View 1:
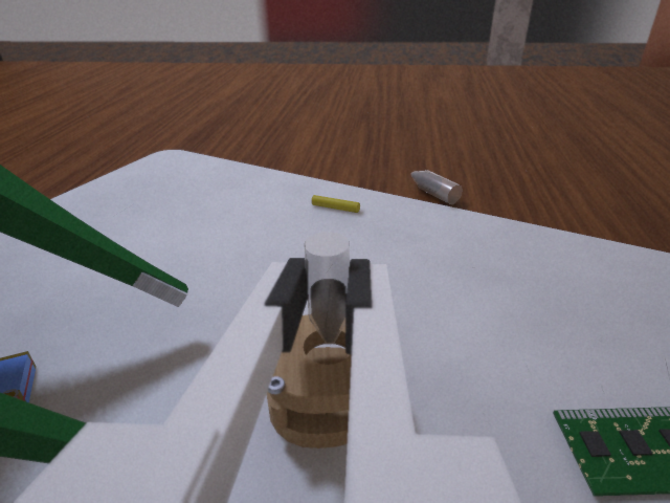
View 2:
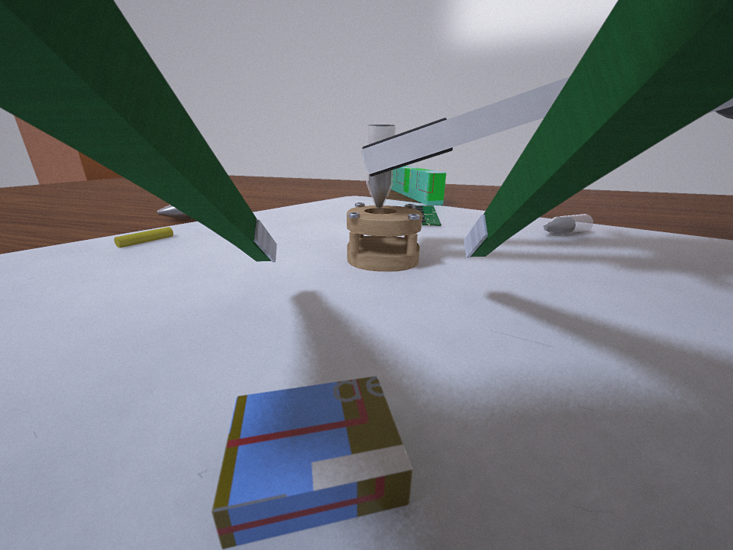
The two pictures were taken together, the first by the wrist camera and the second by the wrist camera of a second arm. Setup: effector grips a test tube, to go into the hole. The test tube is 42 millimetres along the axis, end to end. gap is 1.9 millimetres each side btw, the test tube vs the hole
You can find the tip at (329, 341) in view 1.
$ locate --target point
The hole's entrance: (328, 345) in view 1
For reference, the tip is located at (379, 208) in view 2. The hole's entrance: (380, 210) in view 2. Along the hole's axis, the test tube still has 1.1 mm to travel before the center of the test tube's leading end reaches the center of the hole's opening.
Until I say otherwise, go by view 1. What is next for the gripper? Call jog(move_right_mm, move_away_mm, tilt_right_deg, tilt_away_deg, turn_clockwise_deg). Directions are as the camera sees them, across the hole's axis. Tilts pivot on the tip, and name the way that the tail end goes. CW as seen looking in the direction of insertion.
jog(-0.6, -0.9, 0, 0, 0)
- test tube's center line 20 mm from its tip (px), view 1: (328, 298)
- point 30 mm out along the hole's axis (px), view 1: (325, 278)
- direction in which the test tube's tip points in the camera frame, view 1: [0.02, 0.83, 0.55]
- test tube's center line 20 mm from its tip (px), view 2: (380, 170)
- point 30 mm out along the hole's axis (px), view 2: (382, 152)
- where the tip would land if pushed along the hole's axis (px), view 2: (378, 210)
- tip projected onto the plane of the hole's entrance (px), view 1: (330, 343)
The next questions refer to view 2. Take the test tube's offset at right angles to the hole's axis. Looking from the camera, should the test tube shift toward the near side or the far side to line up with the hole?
Near side
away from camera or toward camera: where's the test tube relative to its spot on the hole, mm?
away from camera, 0.7 mm
